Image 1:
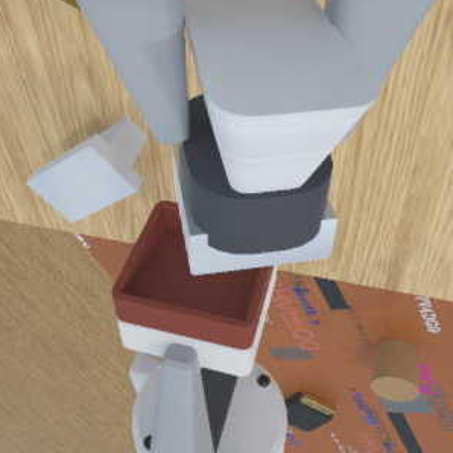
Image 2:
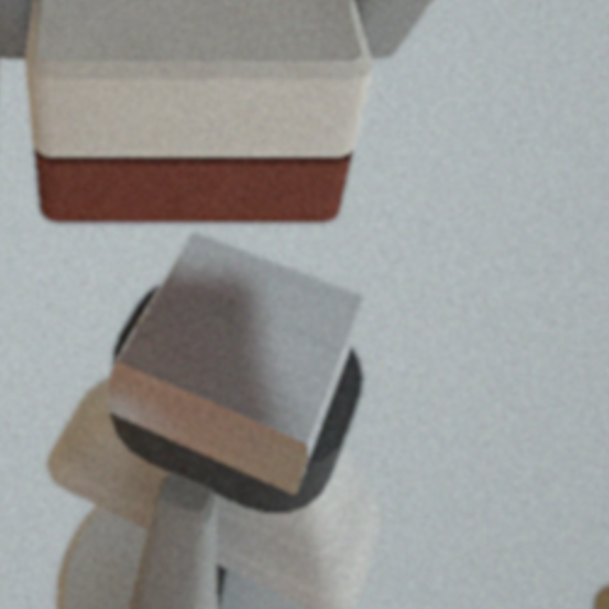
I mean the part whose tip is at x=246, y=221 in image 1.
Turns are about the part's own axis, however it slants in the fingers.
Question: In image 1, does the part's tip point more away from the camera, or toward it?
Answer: away

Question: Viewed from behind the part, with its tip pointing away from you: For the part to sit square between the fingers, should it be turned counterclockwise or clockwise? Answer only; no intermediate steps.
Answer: clockwise

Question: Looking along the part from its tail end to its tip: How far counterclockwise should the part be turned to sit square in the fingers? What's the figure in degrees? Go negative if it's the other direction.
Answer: -9.1
